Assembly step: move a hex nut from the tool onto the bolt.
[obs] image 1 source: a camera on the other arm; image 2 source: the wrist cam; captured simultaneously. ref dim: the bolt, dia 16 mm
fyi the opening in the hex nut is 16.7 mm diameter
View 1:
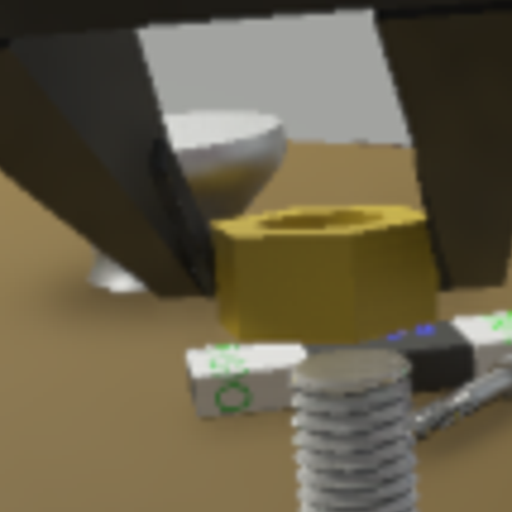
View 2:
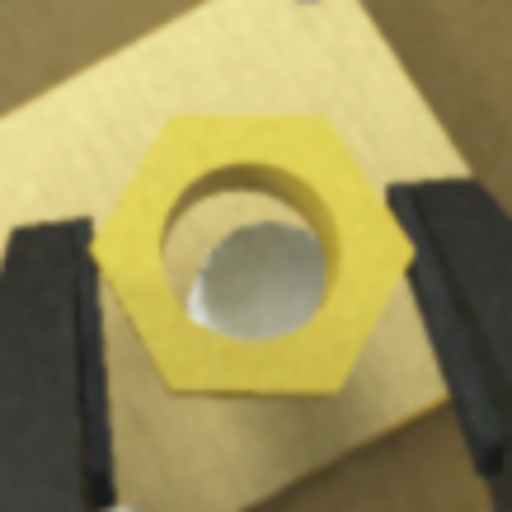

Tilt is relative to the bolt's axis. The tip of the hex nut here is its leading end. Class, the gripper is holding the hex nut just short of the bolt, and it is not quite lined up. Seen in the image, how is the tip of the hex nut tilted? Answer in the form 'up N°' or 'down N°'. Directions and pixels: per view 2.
down 4°
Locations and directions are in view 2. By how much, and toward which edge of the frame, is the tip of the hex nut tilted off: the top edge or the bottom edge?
4° toward the bottom edge
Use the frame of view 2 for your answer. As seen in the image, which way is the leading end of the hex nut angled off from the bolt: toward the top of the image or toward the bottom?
bottom
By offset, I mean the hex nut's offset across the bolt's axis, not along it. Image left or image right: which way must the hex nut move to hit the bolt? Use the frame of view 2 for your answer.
Image right
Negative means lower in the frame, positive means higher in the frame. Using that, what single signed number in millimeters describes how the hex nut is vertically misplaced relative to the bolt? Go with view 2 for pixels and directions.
+2.0 mm
